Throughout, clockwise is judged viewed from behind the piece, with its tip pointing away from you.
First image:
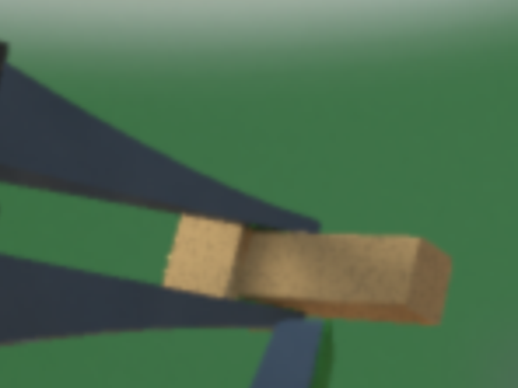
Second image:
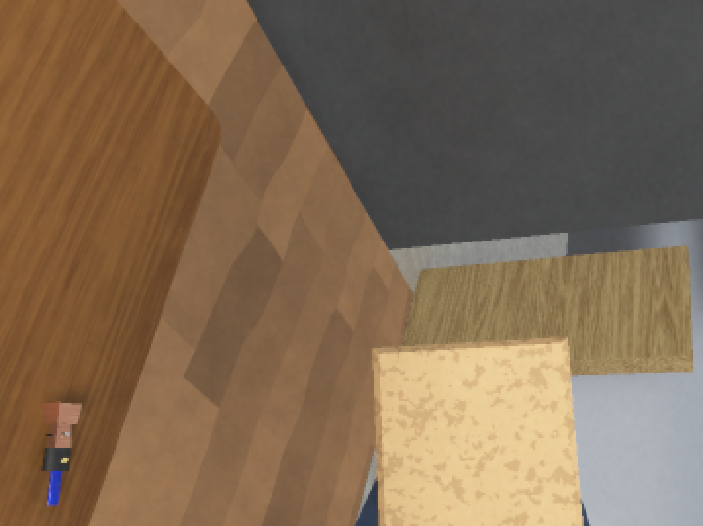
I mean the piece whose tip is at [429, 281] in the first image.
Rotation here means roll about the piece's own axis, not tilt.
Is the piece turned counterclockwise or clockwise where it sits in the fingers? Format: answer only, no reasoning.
Counterclockwise
